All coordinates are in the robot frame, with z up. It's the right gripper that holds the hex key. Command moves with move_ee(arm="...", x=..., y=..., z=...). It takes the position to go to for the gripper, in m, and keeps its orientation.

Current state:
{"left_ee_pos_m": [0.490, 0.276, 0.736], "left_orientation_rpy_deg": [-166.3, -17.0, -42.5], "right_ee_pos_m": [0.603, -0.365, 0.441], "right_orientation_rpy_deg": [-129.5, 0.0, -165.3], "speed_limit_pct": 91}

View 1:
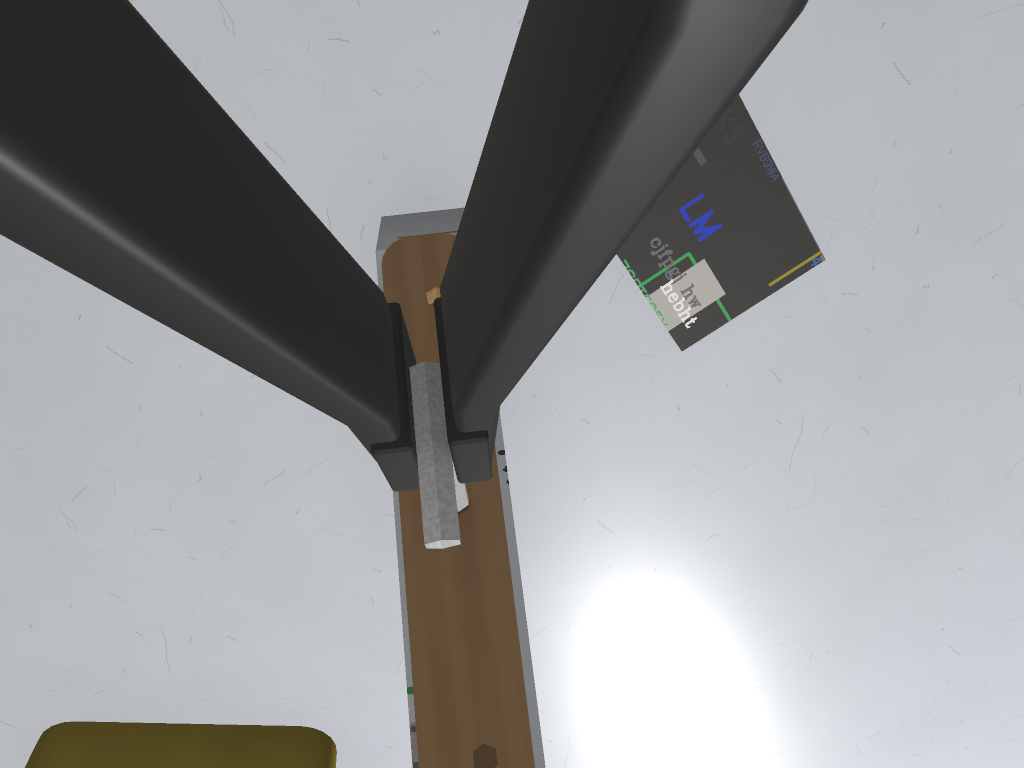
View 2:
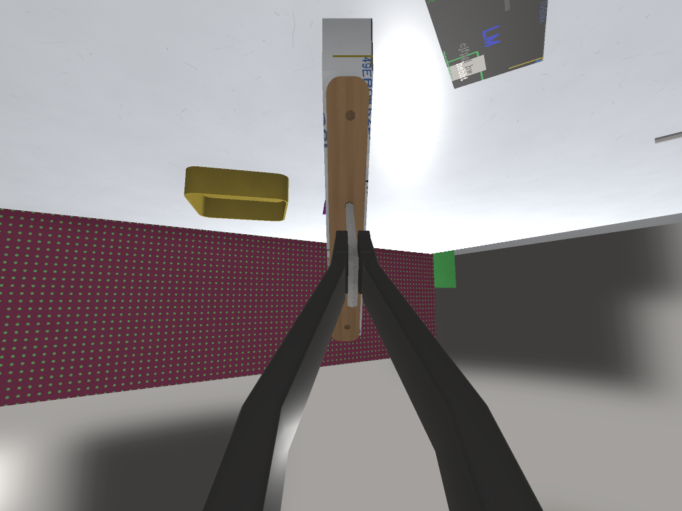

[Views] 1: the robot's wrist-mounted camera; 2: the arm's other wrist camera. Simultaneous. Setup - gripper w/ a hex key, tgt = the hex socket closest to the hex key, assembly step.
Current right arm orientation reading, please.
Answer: [-129.5, 0.0, -165.3]
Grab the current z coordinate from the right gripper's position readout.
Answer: 0.441
